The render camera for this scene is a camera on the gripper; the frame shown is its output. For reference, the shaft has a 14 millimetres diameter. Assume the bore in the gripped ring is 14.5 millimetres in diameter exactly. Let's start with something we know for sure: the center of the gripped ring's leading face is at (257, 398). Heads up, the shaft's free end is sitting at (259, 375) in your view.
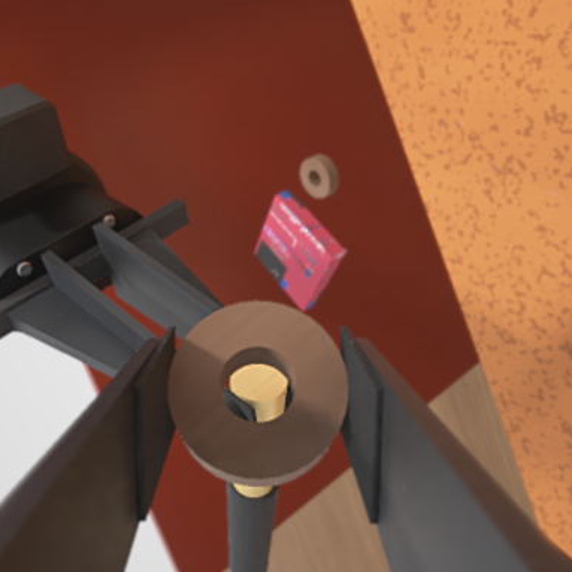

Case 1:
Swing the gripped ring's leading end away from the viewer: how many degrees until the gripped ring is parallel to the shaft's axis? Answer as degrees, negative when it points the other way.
-14

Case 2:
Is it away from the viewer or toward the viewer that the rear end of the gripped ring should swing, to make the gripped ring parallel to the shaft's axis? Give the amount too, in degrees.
away, 14°

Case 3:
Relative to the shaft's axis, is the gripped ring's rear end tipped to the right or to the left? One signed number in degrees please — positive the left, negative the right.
1

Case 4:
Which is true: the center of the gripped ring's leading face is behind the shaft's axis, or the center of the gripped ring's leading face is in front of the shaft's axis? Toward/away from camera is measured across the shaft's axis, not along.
in front

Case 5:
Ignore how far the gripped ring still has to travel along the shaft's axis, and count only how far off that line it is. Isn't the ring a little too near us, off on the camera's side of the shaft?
Yes
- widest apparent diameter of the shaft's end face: 57 px
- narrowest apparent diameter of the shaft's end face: 50 px
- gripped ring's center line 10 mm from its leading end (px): (257, 384)
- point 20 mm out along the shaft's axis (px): (262, 326)
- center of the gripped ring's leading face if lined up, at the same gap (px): (261, 337)
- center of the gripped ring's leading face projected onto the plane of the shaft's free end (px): (255, 433)
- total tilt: 14°
